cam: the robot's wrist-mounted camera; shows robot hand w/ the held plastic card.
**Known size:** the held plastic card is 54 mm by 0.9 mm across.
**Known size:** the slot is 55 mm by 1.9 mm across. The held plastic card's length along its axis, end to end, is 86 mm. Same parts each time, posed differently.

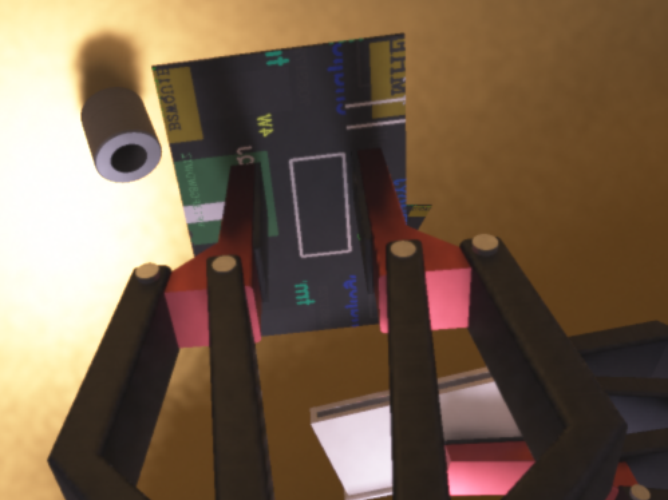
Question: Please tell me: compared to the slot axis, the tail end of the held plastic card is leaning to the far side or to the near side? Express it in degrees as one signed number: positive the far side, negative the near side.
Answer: -5

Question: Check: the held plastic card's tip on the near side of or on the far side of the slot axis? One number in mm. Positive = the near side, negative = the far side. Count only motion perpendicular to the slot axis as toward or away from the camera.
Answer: -15
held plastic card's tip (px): [309, 330]
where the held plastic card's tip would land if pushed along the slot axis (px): [333, 381]

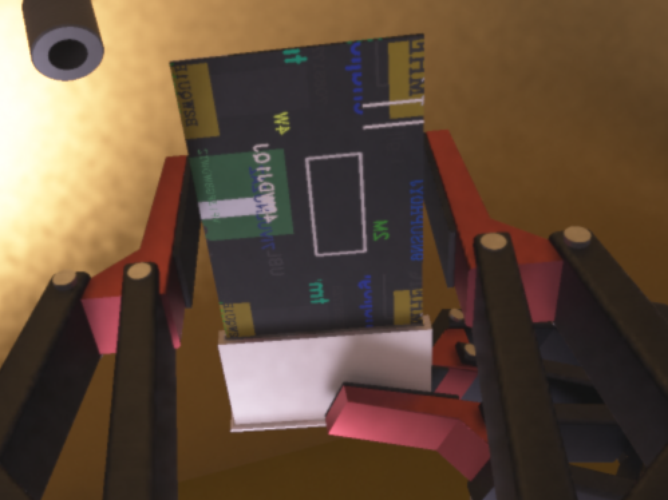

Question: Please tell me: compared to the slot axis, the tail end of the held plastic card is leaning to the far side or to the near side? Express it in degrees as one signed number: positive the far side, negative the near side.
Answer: 0

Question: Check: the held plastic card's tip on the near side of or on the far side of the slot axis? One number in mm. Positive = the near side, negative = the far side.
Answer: 0
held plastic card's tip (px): [323, 329]
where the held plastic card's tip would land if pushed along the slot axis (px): [323, 330]

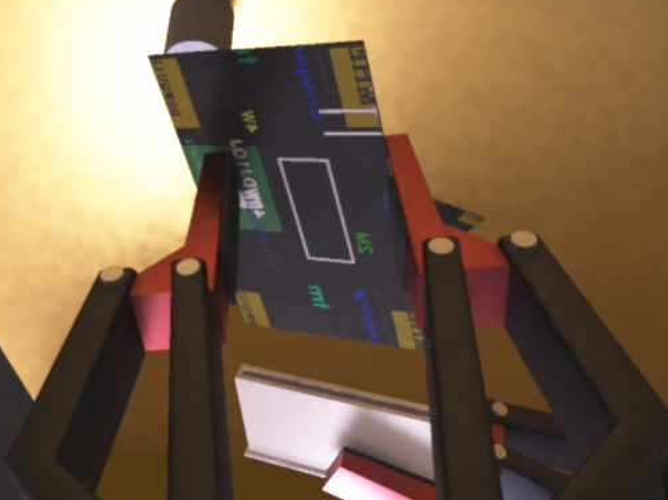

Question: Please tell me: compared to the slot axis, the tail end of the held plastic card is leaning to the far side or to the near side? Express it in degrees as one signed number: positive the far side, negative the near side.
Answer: 4

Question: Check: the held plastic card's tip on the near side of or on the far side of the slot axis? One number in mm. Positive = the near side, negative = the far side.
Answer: -4
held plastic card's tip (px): [331, 335]
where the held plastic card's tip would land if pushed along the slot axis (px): [336, 380]

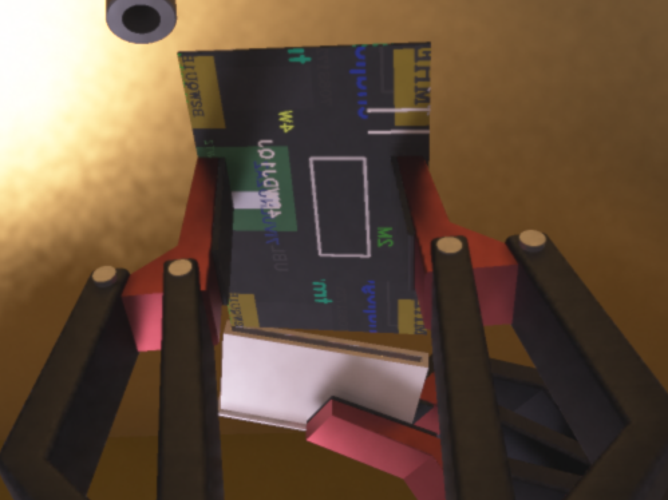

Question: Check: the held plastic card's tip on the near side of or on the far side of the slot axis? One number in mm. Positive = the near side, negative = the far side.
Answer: 3
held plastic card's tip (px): [326, 329]
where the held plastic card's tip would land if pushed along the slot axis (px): [323, 351]

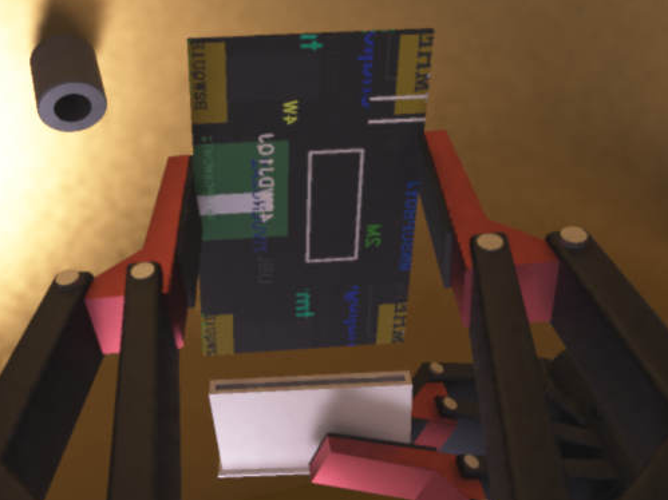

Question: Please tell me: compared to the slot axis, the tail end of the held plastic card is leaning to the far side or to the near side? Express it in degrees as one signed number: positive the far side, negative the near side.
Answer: 7

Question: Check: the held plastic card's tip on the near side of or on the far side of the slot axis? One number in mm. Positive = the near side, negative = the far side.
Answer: 8
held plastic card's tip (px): [303, 348]
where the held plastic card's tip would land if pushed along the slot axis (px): [308, 403]

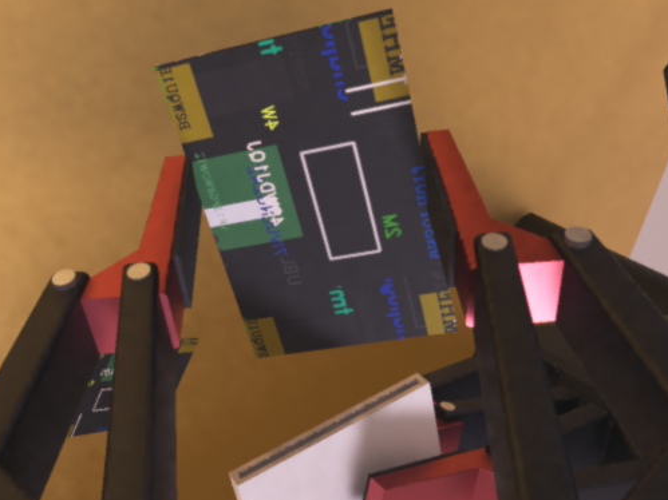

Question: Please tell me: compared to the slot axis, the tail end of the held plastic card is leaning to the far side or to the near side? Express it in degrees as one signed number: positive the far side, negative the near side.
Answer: -1

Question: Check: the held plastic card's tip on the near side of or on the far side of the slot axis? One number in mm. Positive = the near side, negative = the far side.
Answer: -11
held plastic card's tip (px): [354, 344]
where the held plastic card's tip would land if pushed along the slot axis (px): [363, 390]

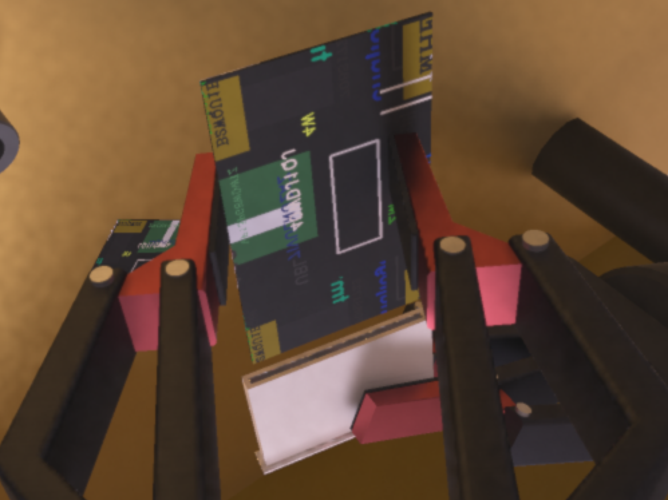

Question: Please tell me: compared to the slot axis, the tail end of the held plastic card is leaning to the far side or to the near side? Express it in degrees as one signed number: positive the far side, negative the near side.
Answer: -2

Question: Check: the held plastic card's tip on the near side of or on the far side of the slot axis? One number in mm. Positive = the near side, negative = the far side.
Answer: 6
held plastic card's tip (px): [342, 328]
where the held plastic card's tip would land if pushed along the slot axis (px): [347, 362]

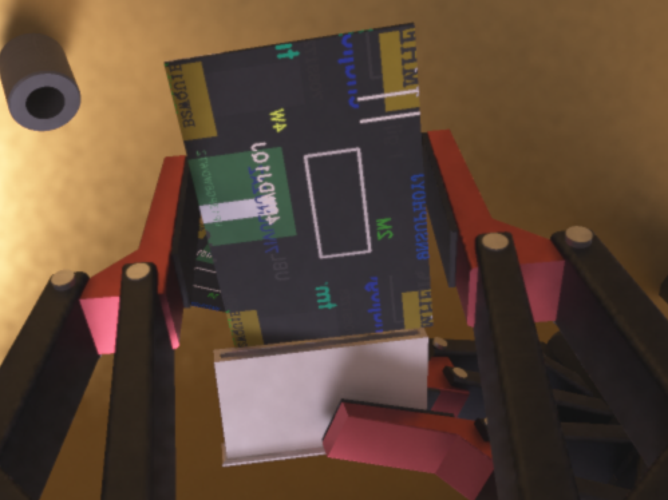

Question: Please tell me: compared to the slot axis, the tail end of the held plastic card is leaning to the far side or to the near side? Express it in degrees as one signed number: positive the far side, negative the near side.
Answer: -6

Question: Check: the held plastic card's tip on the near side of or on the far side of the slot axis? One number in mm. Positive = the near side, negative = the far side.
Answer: 0
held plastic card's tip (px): [332, 336]
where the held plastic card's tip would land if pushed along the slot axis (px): [332, 343]
